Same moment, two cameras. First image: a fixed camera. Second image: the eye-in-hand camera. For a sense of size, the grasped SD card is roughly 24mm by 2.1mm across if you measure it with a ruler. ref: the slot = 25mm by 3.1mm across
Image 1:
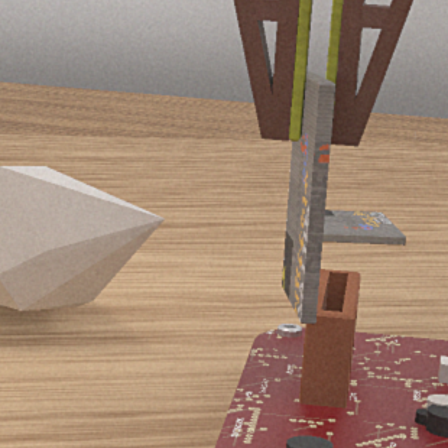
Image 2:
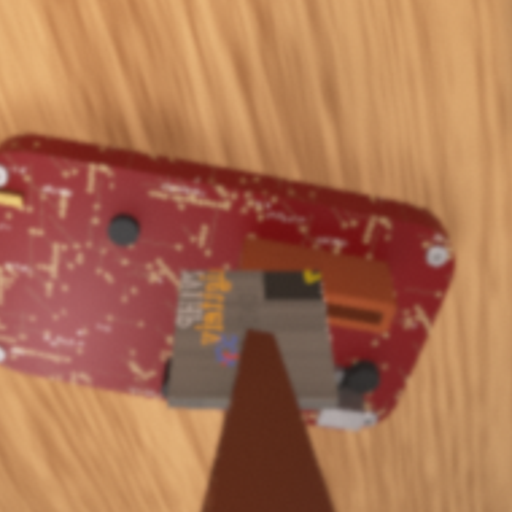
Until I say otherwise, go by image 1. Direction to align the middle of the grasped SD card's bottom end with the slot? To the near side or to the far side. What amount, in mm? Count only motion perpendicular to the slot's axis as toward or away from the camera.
far side, 13 mm
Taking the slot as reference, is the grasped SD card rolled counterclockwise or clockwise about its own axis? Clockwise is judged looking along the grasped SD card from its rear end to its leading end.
counterclockwise
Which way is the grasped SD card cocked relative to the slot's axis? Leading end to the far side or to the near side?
near side
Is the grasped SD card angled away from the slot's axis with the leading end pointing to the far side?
no
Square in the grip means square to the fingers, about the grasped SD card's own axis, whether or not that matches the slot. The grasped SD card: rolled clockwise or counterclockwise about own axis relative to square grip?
counterclockwise
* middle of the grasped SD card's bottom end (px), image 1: (297,304)
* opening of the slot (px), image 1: (335,290)
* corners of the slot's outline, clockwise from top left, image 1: (329,271), (348,273), (342,312), (321,310)
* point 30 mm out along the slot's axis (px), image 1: (354,89)
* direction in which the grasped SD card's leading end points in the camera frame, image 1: [-0.06, 0.95, 0.30]
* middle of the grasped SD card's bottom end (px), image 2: (250,274)
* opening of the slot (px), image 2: (316,307)
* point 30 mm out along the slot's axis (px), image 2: (324,429)
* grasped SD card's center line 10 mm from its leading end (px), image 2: (251,310)
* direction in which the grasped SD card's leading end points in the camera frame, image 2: [0.06, -0.54, 0.84]
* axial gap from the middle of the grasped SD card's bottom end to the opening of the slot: 1 mm
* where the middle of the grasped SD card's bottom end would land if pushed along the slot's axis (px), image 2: (250,272)
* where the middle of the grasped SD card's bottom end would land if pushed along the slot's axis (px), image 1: (297,309)
